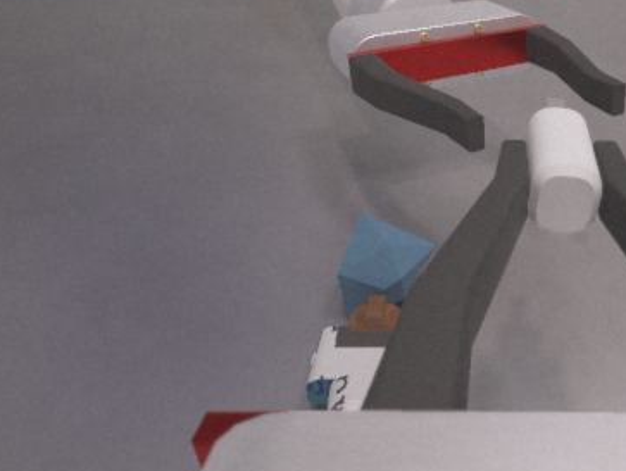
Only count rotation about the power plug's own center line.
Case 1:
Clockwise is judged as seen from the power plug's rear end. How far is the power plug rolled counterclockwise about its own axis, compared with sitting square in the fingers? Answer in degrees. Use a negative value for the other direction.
-6
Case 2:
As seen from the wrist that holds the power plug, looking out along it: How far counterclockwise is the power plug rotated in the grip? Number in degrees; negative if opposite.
-6
